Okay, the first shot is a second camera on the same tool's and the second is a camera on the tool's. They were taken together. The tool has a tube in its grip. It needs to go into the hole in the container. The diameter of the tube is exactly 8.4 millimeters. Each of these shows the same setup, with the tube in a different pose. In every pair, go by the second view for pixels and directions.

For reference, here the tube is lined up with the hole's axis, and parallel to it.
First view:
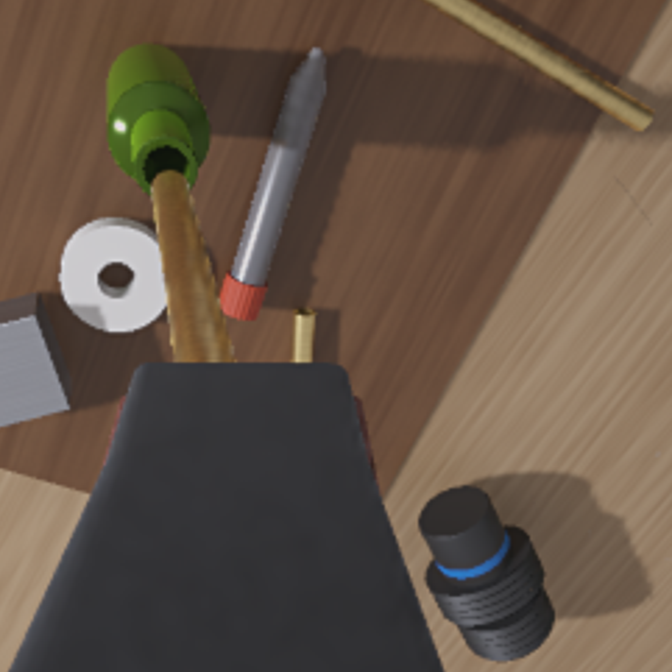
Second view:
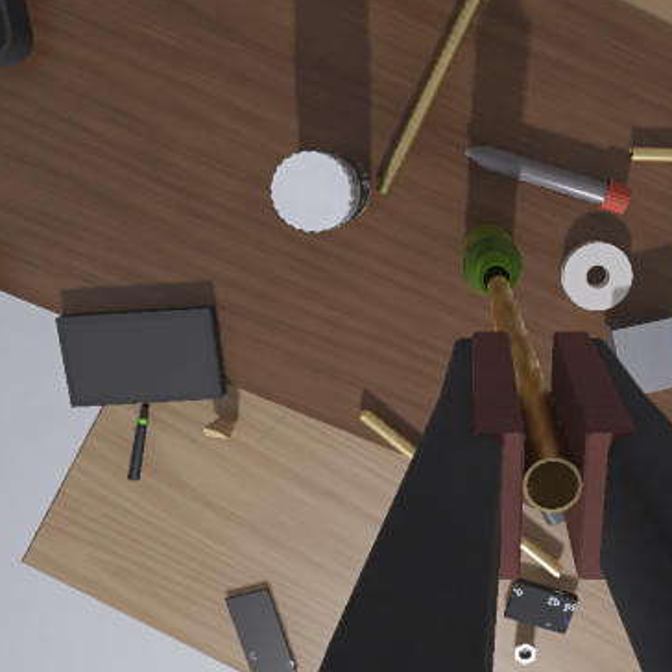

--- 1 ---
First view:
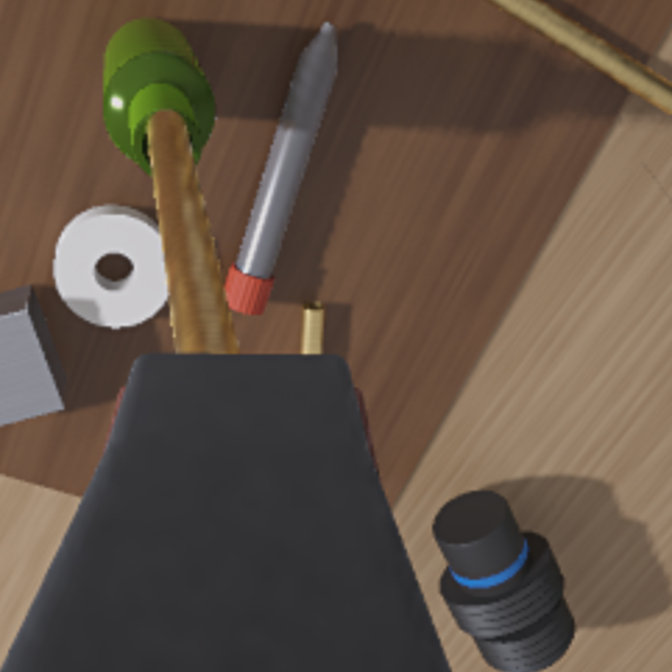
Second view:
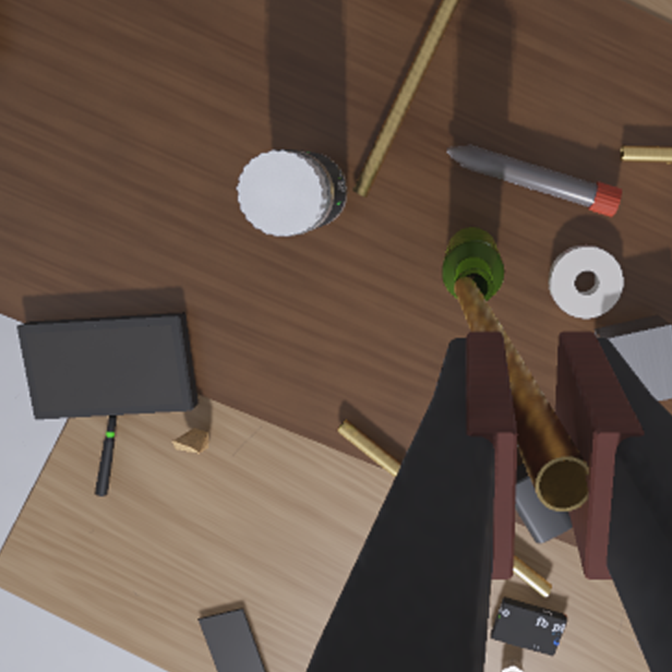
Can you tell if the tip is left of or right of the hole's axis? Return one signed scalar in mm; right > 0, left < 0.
-3.4
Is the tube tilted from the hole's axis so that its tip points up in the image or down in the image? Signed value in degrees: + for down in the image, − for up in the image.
0
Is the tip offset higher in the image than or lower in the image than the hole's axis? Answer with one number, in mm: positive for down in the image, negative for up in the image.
0.1
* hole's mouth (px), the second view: (474, 287)
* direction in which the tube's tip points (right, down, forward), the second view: [-0.09, -0.18, 0.98]
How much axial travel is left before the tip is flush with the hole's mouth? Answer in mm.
Unclear from this far: about 0 to 9 mm. A closer look would help.
